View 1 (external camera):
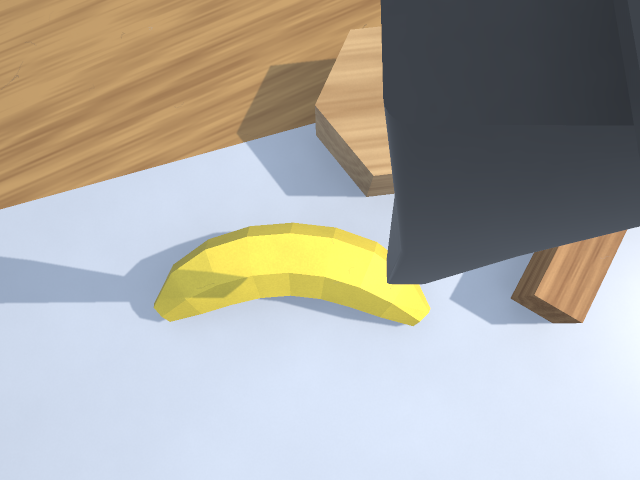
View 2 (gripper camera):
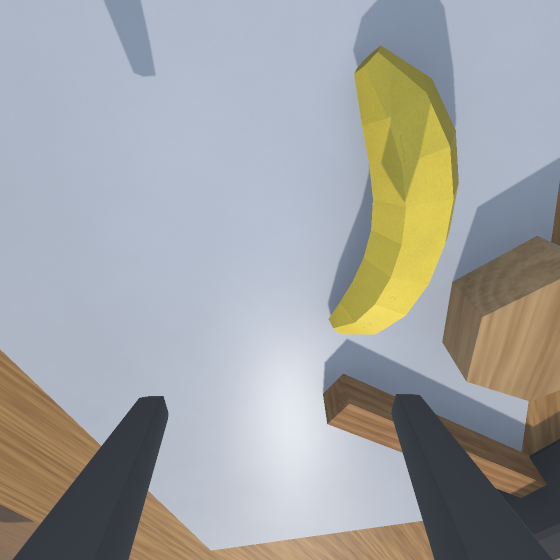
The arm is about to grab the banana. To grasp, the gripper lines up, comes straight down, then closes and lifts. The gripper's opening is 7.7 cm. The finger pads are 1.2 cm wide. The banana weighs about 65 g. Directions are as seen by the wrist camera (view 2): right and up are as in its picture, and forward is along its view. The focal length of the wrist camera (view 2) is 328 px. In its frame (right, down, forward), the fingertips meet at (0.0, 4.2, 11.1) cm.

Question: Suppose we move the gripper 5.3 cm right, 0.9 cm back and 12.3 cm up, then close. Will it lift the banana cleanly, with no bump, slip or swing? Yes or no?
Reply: No

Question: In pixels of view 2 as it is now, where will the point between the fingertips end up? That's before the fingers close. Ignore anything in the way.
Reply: (449, 20)

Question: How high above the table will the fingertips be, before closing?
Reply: 1.3 cm

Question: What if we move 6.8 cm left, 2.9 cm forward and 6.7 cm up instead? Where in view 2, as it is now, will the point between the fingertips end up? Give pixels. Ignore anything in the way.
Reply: (121, 220)

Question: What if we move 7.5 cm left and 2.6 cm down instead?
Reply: (57, 482)

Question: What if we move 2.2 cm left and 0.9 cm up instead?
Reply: (214, 377)

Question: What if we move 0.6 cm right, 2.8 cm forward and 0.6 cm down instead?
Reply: (294, 393)

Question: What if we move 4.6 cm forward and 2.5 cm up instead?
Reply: (280, 316)

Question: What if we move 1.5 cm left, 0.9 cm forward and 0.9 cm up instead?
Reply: (238, 370)

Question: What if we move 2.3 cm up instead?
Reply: (280, 335)

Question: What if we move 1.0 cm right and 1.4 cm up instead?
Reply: (308, 362)
